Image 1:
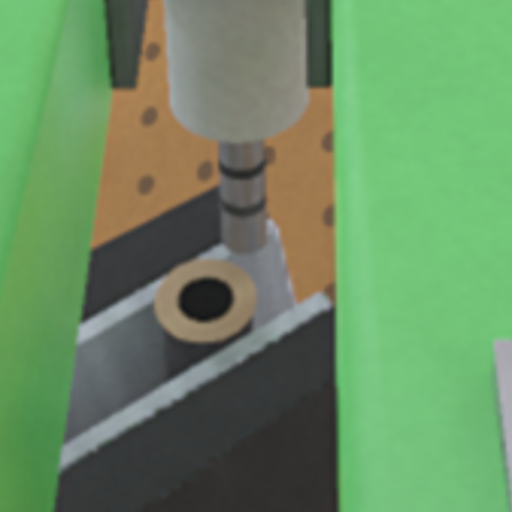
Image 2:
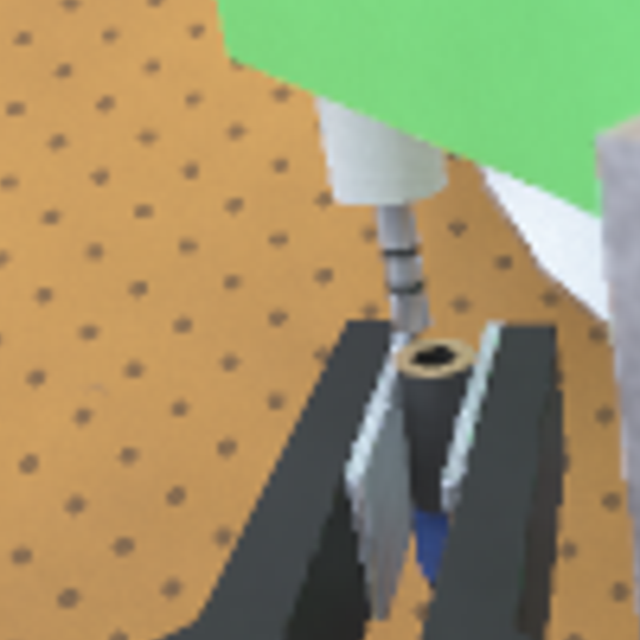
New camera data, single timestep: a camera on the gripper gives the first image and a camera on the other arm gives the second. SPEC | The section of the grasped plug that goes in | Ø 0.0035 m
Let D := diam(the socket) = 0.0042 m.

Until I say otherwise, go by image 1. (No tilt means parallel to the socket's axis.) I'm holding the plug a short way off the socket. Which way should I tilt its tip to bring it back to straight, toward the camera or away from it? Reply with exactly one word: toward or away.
away
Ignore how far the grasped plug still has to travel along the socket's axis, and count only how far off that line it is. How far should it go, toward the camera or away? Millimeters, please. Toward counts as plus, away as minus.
+4.7 mm
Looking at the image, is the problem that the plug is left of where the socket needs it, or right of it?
It's right of it.
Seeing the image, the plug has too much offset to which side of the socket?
The right
